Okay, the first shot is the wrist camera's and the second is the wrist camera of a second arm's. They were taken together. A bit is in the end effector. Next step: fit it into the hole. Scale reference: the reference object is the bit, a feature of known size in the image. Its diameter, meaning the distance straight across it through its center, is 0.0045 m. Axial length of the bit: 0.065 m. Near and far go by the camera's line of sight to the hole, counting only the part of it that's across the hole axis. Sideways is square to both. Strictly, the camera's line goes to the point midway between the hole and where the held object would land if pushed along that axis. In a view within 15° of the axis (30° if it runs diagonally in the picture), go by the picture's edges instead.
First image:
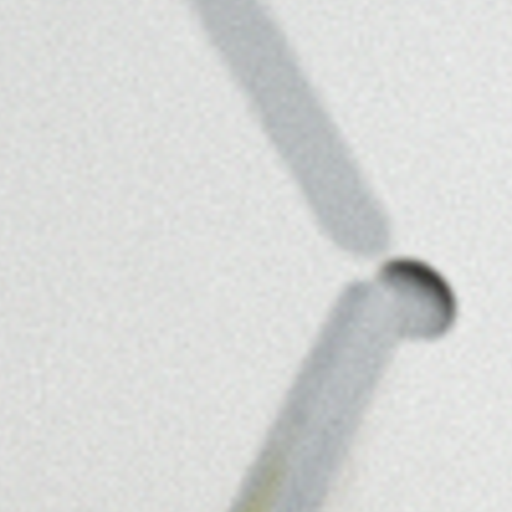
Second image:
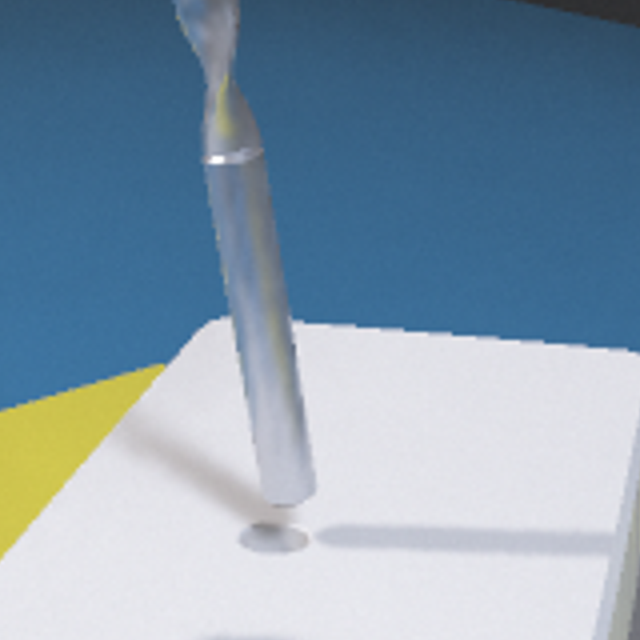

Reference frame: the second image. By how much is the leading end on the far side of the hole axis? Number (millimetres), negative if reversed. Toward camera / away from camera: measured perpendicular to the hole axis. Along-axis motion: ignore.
0
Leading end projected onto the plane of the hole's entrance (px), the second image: (290, 535)
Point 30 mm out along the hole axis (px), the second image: (271, 173)
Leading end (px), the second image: (290, 495)
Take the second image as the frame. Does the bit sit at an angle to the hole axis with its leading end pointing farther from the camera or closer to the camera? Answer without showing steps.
Farther
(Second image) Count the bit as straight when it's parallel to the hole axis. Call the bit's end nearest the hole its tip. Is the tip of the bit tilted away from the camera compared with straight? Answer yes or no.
yes
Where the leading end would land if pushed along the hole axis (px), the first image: (394, 284)
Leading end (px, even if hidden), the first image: (373, 307)
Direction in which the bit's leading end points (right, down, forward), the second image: [0.17, 0.84, 0.51]
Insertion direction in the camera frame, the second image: [0.02, 0.89, 0.46]
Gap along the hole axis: 4 mm
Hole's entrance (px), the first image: (410, 299)
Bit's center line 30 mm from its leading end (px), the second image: (230, 138)
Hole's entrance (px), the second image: (275, 537)
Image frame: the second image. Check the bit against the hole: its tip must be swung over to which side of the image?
Left
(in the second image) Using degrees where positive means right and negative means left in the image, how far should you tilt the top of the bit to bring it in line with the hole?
8.0°
